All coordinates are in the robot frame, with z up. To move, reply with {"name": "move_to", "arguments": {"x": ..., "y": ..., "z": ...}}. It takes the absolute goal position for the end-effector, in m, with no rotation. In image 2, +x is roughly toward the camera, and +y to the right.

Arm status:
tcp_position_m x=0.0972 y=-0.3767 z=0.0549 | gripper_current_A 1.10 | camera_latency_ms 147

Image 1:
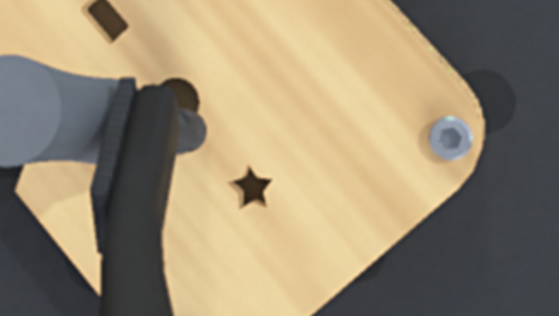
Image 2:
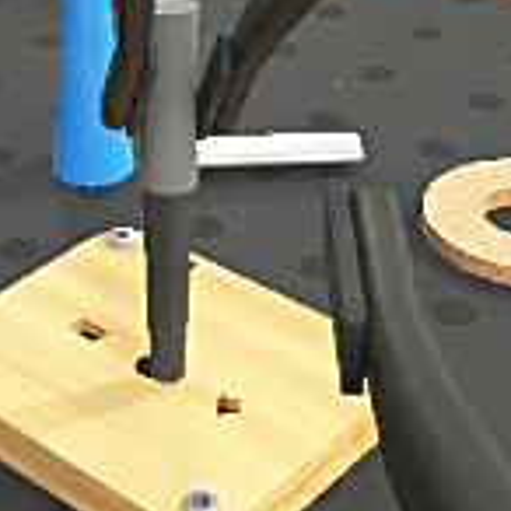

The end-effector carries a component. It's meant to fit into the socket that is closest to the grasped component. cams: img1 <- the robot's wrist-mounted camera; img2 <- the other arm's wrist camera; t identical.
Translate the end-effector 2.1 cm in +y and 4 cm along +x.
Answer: {"name": "move_to", "arguments": {"x": 0.1372, "y": -0.3557, "z": 0.0549}}
